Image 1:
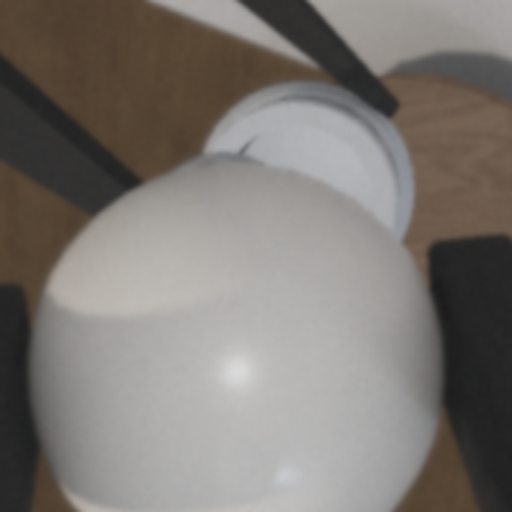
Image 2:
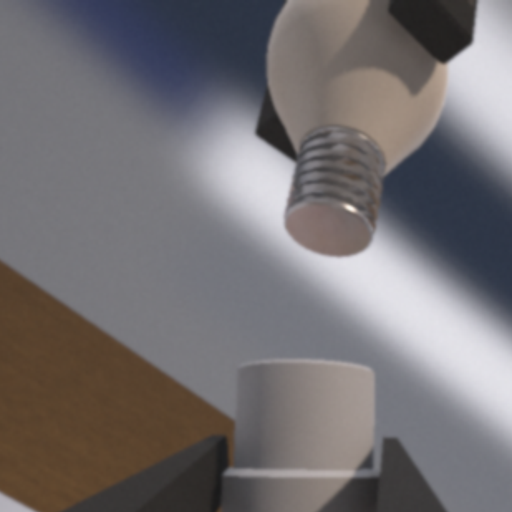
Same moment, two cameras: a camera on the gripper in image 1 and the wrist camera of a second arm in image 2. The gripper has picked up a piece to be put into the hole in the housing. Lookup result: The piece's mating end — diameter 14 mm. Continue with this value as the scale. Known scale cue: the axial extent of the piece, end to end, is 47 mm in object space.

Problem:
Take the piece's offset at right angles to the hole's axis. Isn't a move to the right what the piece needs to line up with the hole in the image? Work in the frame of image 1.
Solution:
Yes
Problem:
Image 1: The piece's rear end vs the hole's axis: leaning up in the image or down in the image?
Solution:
Down
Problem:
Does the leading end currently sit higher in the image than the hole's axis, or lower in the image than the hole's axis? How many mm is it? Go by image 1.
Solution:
0.0 mm
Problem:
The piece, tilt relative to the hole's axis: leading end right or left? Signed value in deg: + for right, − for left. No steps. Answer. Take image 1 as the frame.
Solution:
-8
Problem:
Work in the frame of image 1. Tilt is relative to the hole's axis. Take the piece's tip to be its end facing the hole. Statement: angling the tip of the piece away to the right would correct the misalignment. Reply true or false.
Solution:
true
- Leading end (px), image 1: (222, 222)
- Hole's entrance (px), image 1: (296, 203)
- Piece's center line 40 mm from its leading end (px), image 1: (242, 421)
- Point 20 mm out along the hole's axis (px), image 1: (282, 222)
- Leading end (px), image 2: (328, 232)
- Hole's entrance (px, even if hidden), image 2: (307, 370)
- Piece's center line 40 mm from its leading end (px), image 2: (365, 39)
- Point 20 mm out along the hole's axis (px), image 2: (310, 243)
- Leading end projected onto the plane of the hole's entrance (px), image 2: (325, 366)
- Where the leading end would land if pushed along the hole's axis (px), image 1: (243, 202)
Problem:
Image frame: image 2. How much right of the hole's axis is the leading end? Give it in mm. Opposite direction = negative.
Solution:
2.7
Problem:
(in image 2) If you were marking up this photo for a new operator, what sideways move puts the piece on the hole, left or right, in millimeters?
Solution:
Left, 2.7 mm
